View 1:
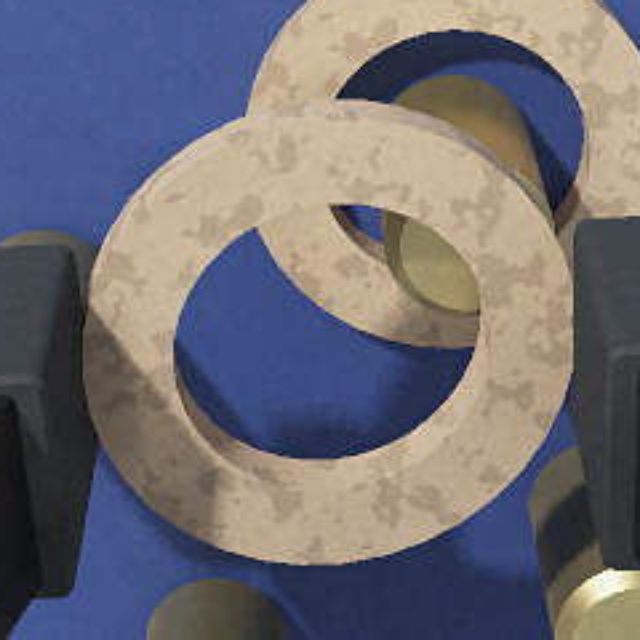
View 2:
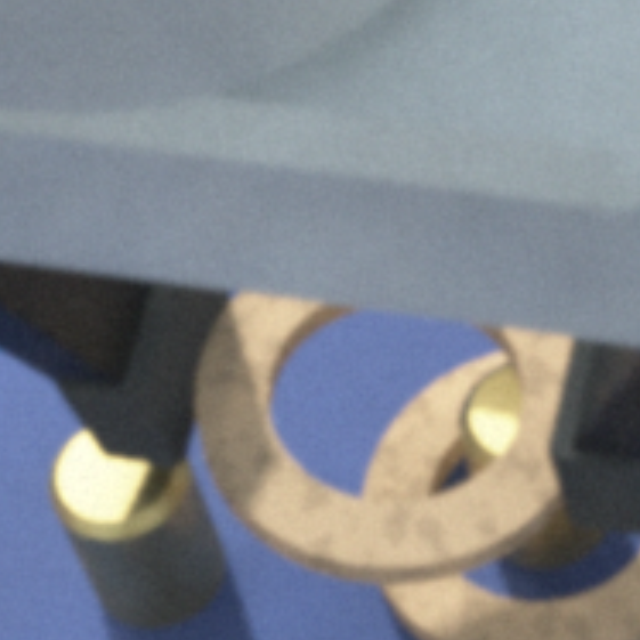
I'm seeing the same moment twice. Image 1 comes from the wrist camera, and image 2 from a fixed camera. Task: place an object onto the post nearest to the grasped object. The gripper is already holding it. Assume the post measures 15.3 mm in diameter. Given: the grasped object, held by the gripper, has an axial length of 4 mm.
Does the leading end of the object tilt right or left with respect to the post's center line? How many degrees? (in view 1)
6 deg left

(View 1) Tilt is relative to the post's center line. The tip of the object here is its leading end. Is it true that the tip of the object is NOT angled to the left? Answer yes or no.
no

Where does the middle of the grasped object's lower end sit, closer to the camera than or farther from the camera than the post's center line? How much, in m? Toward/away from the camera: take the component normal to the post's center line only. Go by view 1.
0.0041 m farther

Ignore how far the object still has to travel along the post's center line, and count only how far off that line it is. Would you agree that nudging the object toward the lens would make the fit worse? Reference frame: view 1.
No

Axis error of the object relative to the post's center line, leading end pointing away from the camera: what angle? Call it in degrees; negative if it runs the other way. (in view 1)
-1
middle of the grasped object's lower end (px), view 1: (327, 323)
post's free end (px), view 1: (470, 246)
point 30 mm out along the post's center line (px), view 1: (506, 439)
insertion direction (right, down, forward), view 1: [-0.01, -0.27, 0.96]
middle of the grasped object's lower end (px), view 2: (397, 411)
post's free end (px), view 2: (527, 409)
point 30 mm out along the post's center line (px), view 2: (497, 250)
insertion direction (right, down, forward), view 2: [0.02, 0.54, 0.84]
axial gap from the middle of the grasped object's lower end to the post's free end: 0.0038 m
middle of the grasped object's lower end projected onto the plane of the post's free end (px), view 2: (402, 430)
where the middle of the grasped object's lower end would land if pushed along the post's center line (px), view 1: (327, 302)

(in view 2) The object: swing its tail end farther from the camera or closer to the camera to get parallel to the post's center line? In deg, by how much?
3 deg farther

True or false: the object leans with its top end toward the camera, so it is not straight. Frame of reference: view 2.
True
